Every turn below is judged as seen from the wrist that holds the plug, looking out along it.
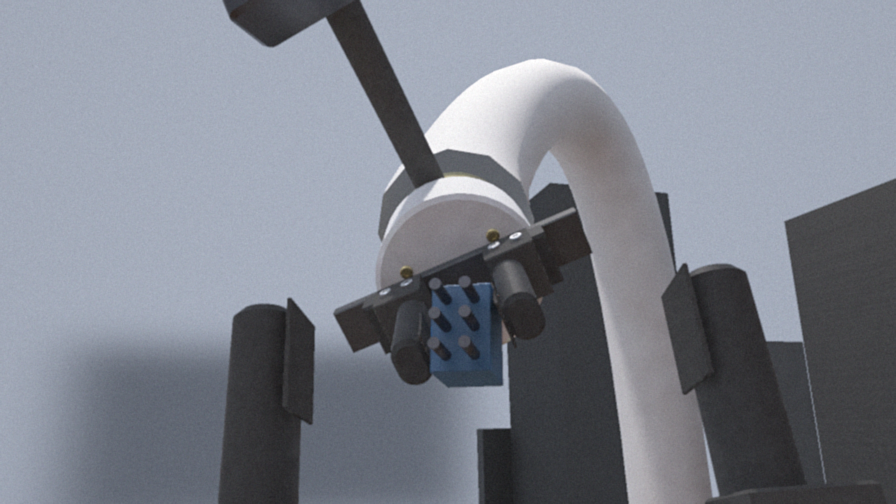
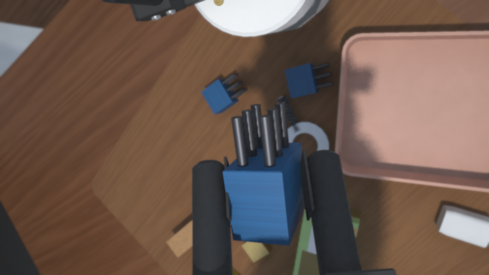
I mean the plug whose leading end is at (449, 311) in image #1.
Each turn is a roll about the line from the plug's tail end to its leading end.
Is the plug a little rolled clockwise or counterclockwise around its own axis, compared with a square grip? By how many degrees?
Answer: counterclockwise, 19.7°

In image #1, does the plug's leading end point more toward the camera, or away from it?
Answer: toward

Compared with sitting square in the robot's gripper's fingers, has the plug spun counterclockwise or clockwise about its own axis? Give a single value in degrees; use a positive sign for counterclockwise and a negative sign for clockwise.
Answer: 19.7
